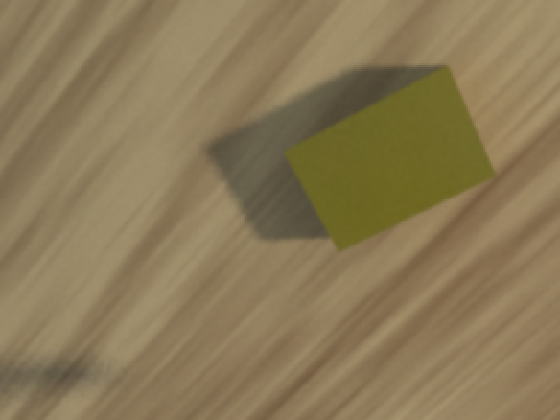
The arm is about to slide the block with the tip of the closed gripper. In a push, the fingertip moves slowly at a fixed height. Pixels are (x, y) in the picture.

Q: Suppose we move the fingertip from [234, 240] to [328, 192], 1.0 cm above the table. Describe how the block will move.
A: It slides along with almost no turn.
